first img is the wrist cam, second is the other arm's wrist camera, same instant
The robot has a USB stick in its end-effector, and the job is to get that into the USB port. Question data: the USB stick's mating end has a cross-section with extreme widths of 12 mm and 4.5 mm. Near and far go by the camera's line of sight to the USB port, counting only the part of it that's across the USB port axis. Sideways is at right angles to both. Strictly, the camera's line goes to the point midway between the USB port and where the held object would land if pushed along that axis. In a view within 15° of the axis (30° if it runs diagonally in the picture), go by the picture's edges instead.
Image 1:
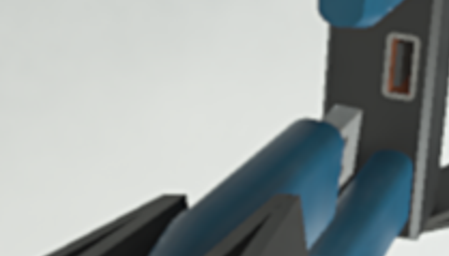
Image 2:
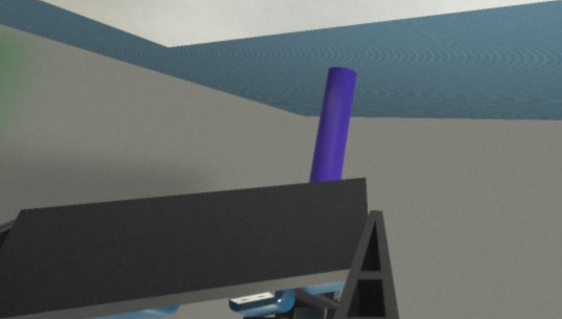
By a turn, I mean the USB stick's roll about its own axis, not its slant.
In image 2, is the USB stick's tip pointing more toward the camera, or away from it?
toward
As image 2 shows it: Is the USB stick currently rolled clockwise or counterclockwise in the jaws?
counterclockwise
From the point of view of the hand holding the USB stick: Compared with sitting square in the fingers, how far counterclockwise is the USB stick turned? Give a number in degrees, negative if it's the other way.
-13
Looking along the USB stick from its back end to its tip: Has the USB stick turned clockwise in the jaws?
yes
